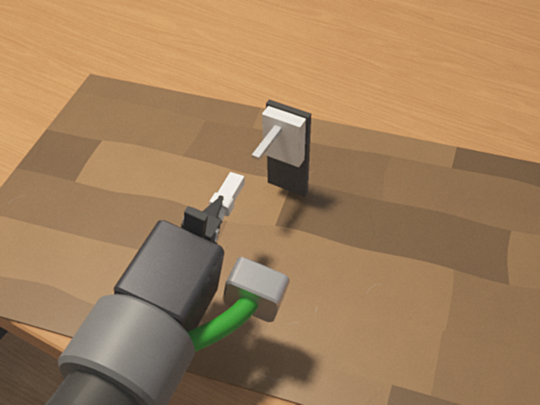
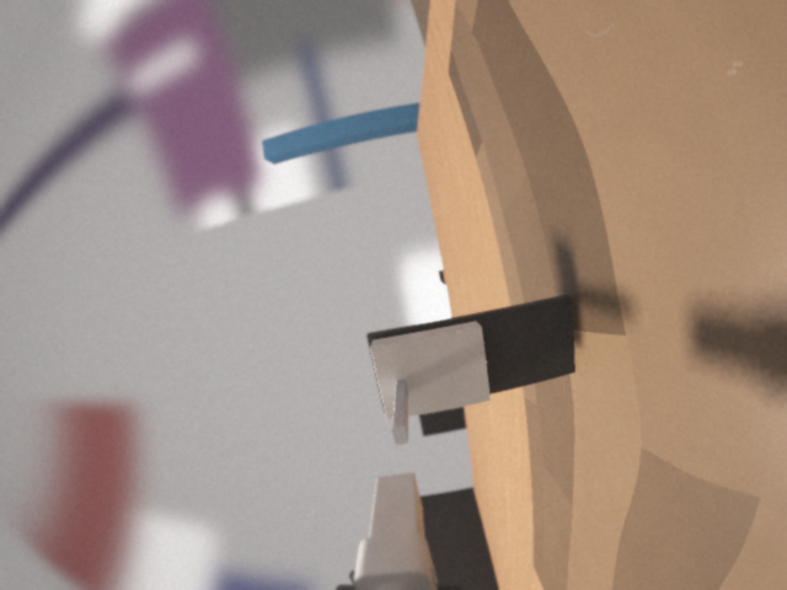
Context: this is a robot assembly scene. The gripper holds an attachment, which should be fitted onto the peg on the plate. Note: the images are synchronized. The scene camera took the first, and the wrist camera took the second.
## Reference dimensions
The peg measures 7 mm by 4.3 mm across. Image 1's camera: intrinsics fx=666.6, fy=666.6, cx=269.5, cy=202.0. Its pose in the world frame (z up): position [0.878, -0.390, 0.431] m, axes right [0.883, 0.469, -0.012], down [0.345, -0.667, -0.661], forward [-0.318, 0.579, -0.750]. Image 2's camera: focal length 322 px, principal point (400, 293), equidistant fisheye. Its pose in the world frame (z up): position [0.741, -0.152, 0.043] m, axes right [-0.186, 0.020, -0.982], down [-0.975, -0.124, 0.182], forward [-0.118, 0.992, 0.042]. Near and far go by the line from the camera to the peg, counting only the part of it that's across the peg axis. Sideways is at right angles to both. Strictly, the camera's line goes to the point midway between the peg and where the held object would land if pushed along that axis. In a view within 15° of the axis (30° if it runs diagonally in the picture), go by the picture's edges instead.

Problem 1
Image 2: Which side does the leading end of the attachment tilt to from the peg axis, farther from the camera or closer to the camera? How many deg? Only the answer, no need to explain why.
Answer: 5 degrees farther
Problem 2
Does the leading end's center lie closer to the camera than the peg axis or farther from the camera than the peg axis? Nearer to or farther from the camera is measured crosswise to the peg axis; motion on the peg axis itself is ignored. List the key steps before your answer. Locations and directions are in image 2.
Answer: Image 2: leading end at (399, 492), peg at (400, 435)
Image 1: leading end at (237, 178), peg at (255, 157)
Let g be the gap along the axis, d the offset away from image 2's camera, and s the offset to the right in image 2
s ≈ 0.5 mm
In image 2 it looks 15.0 mm out along the axis: 0.54 g + 0.84 d = 15.0
In image 1 it looks 20.9 mm out along the axis: 0.79 g + 0.15 d + 0.59 s = 20.9
Solving: g = 25.8 mm, d = 1.2 mm
=> Farther
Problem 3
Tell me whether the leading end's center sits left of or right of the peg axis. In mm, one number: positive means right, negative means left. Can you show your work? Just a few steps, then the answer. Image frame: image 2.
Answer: Leading end at (399, 492), peg at (400, 435)
Gap along the axis ≈ 25.7 mm
Pushed straight on, it lands at (401, 439)
Its miss has a component of 1.6 px right
Scale that way ≈ 3.17 px/mm
Offset = 1.6 / 3.17 = 0.5 mm
=> 0.5
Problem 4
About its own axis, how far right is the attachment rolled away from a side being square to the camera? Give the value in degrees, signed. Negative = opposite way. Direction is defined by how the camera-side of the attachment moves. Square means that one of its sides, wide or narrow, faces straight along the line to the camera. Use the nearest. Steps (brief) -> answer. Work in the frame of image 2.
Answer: Across its leading end, its midline runs from (381, 495) to (418, 489)
Square to the camera, that would run from (381, 492) to (418, 492)
So it's rolled about 12° left
=> -12
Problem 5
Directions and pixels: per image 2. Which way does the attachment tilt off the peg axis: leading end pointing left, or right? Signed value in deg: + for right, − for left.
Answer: -1
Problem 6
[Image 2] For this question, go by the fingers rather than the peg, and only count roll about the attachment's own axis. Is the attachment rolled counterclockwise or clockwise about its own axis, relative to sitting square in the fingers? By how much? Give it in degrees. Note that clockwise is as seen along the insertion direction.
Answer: 12 degrees counterclockwise
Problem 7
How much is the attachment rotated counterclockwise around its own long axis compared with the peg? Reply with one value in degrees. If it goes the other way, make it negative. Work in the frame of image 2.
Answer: 1
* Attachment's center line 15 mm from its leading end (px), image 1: (229, 191)
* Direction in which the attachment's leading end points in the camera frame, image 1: [0.39, -0.72, 0.58]
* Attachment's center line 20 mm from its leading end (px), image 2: (399, 548)
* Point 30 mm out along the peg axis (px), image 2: (397, 499)
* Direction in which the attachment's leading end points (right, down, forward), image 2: [0.00, -0.03, 1.00]
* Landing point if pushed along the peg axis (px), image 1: (253, 157)
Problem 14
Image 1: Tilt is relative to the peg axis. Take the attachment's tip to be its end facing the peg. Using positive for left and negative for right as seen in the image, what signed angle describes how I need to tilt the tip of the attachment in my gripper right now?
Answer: -5°
